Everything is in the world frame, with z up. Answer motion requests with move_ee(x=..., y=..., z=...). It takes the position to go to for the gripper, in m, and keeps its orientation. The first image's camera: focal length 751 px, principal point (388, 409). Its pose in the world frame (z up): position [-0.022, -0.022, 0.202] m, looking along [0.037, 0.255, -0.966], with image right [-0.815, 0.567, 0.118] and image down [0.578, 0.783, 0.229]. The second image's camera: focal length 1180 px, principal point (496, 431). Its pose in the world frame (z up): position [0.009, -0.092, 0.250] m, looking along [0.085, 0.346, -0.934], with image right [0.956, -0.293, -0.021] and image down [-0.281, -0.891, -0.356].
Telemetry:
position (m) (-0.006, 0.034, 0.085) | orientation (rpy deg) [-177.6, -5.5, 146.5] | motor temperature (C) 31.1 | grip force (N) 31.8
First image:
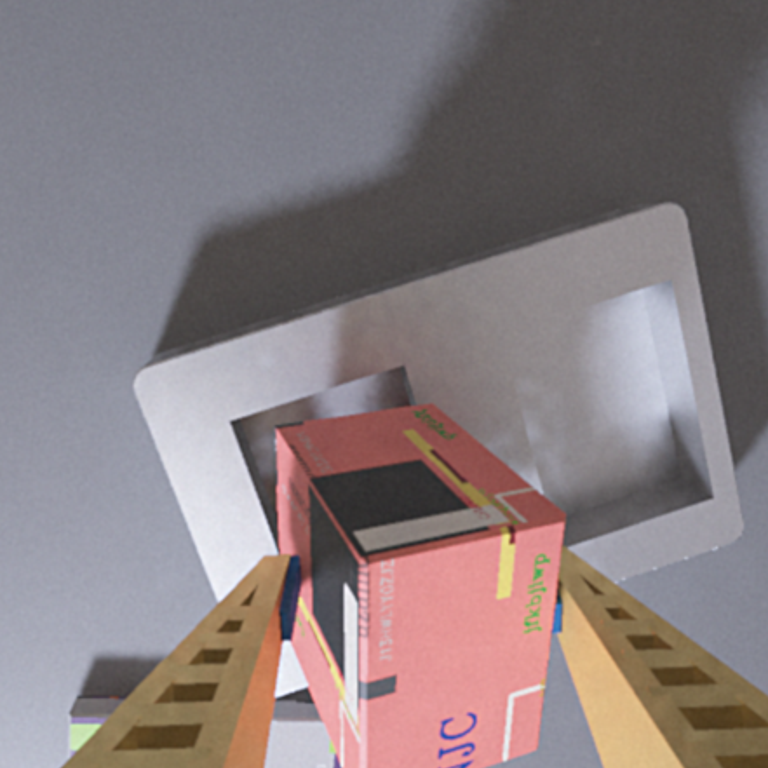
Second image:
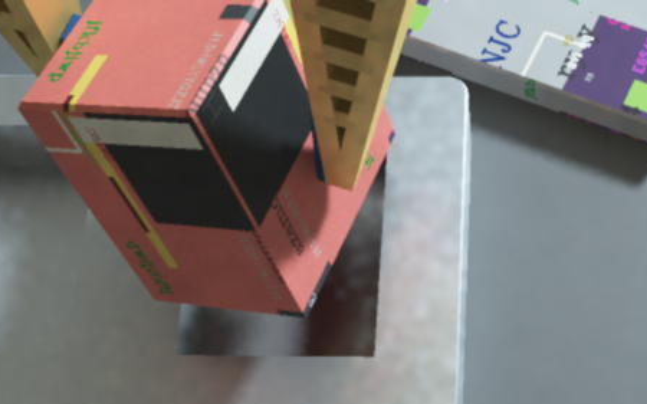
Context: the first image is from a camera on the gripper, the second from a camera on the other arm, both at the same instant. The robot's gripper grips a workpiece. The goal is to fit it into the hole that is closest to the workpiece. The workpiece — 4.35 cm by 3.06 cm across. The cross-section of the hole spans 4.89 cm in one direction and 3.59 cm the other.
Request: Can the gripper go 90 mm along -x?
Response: move_ee(x=-0.096, y=0.034, z=0.085)

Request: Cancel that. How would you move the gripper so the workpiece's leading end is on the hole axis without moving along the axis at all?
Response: move_ee(x=-0.006, y=0.035, z=0.085)
